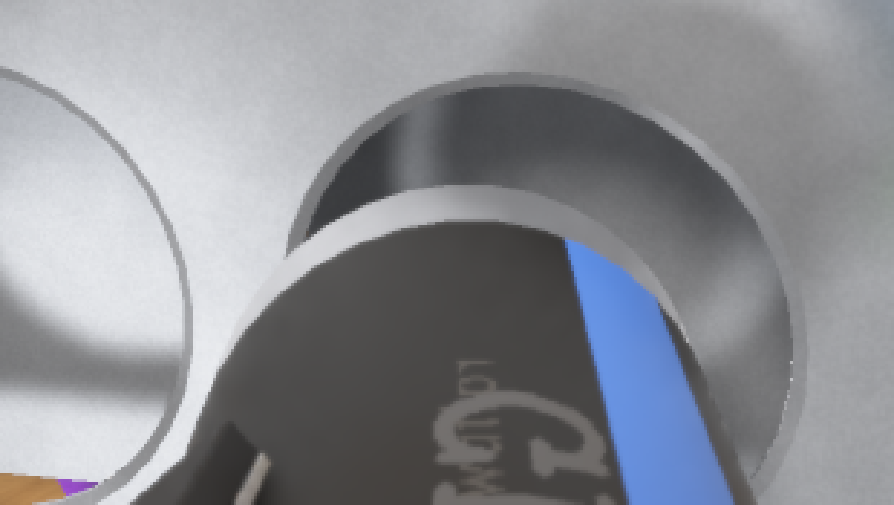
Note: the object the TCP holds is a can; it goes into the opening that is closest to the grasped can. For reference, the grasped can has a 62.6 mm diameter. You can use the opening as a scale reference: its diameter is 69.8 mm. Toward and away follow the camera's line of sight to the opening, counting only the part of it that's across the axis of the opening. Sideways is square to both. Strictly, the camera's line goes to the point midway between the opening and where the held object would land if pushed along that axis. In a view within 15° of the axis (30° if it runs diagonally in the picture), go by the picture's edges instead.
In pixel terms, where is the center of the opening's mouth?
(533, 334)
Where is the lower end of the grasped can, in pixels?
(458, 416)
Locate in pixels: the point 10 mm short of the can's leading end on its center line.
(459, 461)
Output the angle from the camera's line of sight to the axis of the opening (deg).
32.8
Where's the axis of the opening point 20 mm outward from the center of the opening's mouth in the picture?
(496, 424)
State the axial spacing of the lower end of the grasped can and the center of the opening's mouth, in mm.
11
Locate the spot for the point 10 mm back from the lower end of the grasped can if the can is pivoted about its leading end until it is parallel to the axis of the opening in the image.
(435, 466)
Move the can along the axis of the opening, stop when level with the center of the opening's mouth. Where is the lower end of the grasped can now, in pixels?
(480, 370)
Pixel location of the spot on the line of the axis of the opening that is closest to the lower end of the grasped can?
(515, 378)
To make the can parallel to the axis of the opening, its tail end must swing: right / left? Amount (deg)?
13.9° left
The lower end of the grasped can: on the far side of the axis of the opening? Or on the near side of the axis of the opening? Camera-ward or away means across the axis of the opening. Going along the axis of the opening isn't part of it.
Far side
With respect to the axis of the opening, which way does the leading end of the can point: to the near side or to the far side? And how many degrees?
10.7° to the far side
